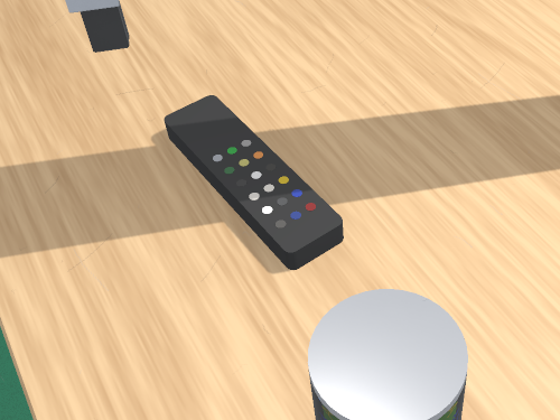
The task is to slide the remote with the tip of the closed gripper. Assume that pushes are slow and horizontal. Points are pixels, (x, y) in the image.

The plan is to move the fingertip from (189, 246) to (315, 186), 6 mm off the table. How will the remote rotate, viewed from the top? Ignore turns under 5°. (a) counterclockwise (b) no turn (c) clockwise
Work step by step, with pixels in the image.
In the image, it goes mostly right.
The center of mass is at (248, 174). Projected to the push's height, it's at (249, 178).
The push's line passes below the center of mass.
Pushing right, below the center of mass, turns it counterclockwise.
Answer: a
